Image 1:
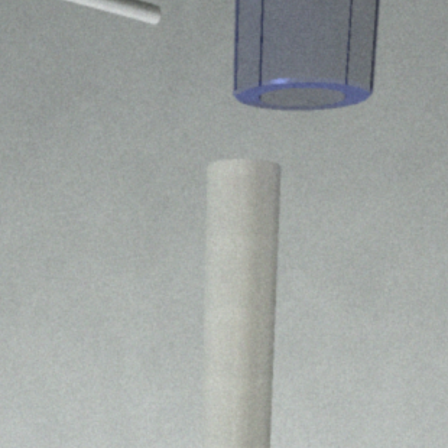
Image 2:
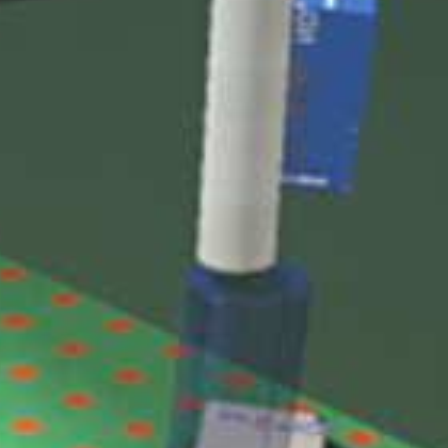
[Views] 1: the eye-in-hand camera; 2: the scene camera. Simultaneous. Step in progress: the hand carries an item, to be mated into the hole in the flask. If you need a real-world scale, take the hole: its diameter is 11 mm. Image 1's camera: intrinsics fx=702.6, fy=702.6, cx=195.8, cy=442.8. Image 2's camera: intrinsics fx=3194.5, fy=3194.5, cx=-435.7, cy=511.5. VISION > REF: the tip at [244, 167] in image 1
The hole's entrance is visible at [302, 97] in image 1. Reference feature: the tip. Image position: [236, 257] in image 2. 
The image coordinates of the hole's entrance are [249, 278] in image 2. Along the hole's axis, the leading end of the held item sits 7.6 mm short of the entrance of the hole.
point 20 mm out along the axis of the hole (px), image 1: [294, 261]
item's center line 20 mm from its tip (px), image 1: [239, 314]
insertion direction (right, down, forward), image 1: [0.01, -0.97, -0.26]
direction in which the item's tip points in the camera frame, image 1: [0.02, -0.99, -0.16]
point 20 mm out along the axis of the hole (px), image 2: [266, 148]
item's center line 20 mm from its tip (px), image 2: [245, 119]
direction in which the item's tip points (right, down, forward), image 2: [0.03, 0.90, 0.44]
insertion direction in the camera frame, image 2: [-0.01, 0.85, 0.52]
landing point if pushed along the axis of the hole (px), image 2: [229, 306]
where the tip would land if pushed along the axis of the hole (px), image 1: [245, 107]

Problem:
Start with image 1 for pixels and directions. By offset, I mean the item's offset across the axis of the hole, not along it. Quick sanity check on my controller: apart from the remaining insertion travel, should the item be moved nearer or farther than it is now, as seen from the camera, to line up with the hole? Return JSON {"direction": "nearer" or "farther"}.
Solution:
{"direction": "nearer"}

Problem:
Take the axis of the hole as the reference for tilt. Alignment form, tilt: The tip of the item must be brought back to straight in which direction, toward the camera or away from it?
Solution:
The tip must be brought back 6° toward the camera.

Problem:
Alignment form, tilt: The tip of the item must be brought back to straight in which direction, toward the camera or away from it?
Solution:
The tip must be brought back 6° toward the camera.

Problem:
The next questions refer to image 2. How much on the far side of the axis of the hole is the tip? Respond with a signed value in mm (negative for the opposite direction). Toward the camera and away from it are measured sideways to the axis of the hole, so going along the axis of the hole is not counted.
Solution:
-9.2

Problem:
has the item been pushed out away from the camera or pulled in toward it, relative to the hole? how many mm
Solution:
pulled in toward the camera, 9.2 mm

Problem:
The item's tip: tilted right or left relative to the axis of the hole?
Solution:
right

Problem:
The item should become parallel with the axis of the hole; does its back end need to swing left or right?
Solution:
right
